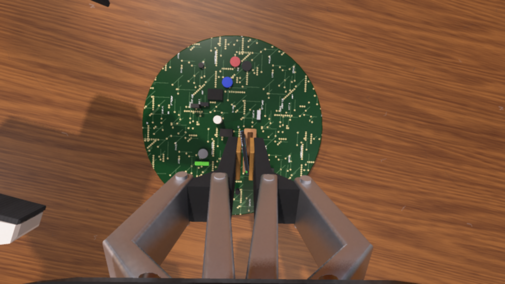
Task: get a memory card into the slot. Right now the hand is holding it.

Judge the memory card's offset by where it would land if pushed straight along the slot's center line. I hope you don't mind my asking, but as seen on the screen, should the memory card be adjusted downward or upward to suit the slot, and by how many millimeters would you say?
Downward, 2 mm
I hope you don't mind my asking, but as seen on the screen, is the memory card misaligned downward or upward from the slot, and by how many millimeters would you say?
Upward, 2 mm
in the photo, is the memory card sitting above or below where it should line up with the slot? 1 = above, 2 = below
1
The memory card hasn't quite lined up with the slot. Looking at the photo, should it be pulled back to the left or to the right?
It should be pulled back to the right.
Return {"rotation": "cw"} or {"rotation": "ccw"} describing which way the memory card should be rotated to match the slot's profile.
{"rotation": "cw"}
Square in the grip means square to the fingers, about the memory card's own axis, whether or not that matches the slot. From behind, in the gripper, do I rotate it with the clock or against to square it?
with
